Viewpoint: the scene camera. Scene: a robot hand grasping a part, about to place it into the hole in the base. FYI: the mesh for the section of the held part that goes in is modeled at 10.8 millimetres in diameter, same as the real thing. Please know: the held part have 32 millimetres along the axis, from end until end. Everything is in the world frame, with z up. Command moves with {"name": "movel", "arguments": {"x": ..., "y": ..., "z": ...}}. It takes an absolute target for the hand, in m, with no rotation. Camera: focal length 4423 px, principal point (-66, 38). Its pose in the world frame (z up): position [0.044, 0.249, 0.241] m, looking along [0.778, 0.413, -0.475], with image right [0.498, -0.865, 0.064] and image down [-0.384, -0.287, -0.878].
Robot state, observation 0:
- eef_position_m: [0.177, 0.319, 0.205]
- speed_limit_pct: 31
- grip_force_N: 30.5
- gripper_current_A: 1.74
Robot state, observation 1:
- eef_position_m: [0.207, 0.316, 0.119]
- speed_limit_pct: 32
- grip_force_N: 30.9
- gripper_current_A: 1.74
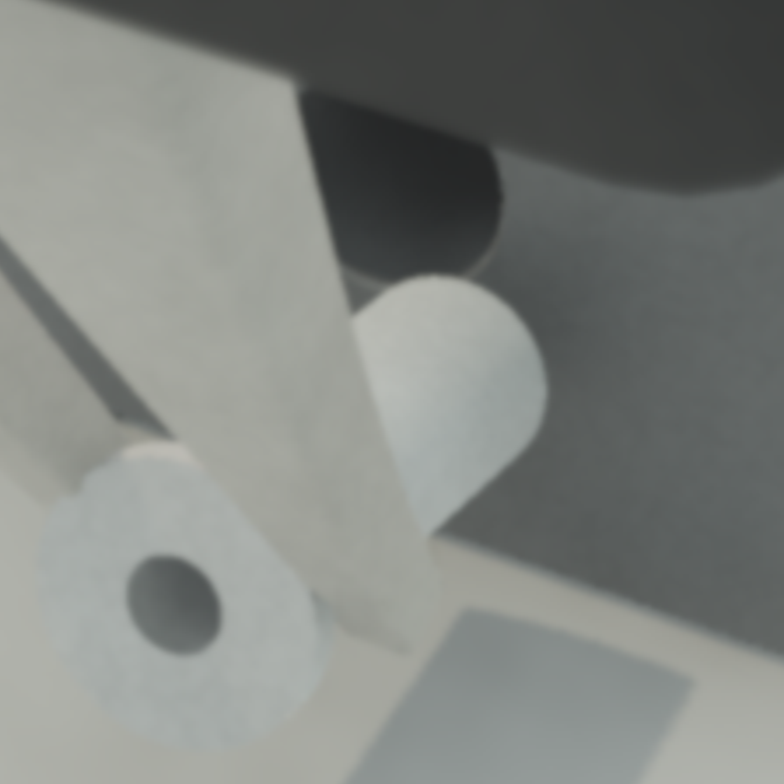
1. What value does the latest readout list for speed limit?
32%

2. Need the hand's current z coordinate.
0.119
